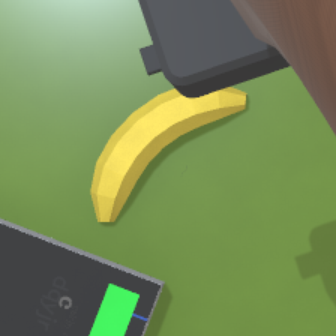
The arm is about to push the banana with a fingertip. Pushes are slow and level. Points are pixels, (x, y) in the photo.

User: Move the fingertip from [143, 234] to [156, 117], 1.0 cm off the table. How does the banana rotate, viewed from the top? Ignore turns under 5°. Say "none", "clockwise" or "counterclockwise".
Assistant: clockwise
